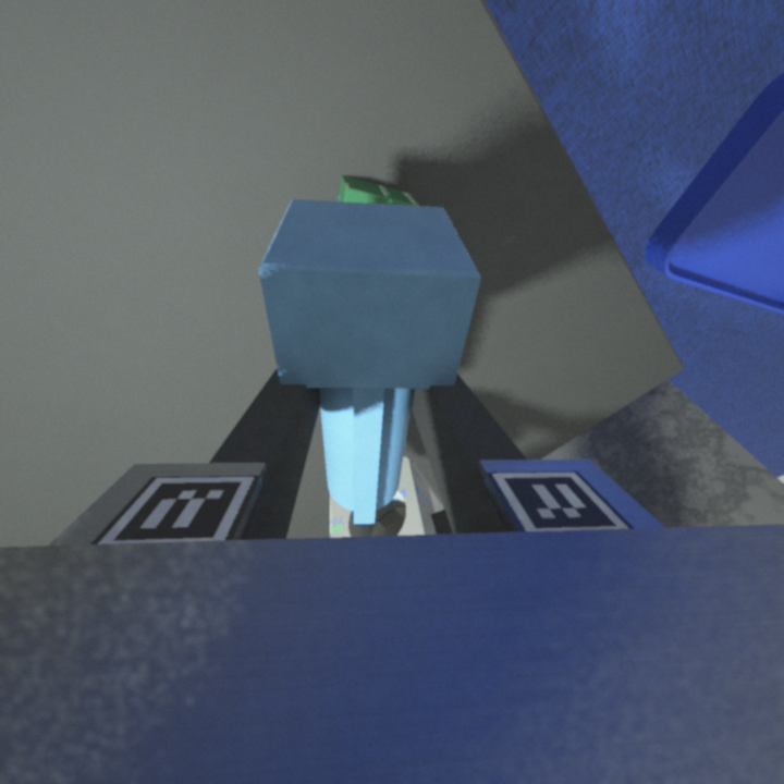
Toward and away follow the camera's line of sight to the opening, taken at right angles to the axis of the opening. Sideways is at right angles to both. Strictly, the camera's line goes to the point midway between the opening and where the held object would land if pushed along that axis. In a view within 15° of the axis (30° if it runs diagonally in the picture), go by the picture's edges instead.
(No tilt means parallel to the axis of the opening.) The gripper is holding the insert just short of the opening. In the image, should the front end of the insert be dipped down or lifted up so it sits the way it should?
up

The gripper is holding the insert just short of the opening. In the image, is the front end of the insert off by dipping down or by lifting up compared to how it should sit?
down

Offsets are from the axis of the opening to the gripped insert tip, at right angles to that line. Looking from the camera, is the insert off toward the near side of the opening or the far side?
Near side

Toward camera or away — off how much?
5.3 mm toward the camera.

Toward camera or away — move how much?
5.3 mm away from the camera.

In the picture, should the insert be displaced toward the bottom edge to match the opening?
Yes

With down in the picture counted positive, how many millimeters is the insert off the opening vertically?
-9.3 mm

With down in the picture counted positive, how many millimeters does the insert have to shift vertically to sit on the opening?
9.3 mm

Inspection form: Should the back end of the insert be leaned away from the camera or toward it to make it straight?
The back end should be leaned 18° away from the camera.

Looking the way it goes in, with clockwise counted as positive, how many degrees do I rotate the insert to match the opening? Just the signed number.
-5

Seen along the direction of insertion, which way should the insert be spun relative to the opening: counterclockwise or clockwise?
It should be spun counterclockwise.
